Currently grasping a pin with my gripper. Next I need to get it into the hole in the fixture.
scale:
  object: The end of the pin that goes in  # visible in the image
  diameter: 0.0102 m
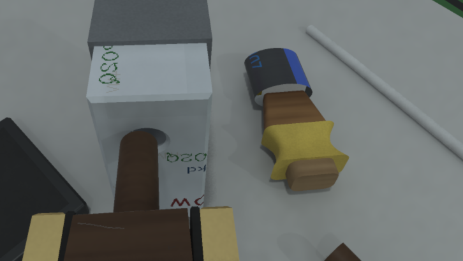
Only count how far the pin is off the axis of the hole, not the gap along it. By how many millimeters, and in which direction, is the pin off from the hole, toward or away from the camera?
3.0 mm toward the camera
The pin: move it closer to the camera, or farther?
Farther
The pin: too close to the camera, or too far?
Too close
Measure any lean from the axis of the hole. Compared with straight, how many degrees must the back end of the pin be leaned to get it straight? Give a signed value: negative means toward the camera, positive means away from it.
+16°
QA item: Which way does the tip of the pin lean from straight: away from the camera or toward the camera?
The tip leans 16° away from the camera.
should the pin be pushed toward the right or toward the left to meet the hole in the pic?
toward the right
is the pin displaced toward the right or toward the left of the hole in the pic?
toward the left
